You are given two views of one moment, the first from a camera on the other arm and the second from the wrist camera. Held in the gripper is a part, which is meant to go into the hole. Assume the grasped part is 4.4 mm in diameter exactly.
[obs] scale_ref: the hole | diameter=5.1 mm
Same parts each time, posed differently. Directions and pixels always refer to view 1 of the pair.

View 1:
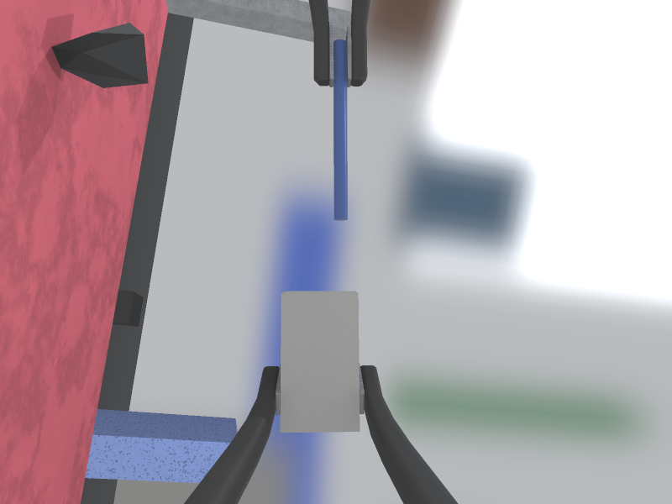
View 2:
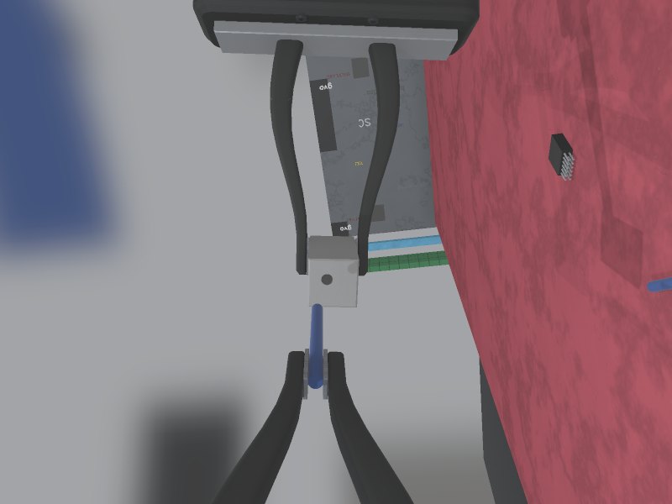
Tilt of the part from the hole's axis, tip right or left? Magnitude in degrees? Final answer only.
Left, 0.1°
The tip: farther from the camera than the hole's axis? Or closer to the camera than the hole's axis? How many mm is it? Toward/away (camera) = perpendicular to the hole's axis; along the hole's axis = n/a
Farther, 4.2 mm
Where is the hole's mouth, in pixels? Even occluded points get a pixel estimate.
(328, 292)

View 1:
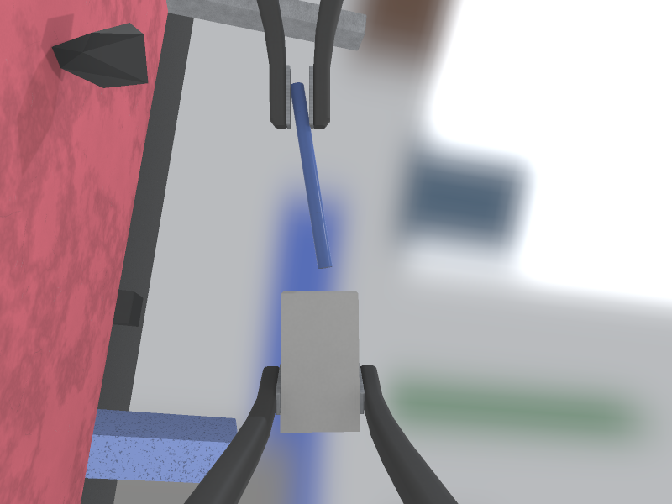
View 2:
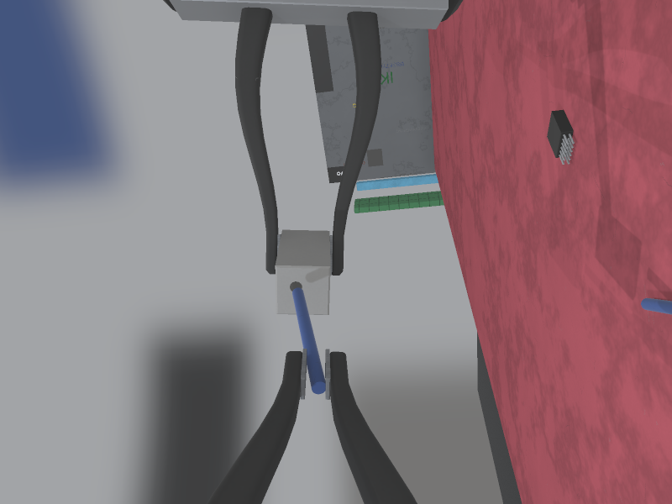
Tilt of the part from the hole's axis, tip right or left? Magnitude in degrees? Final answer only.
Right, 8.7°
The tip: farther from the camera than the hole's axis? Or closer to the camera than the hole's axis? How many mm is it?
Closer, 1.5 mm
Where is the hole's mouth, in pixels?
(328, 292)
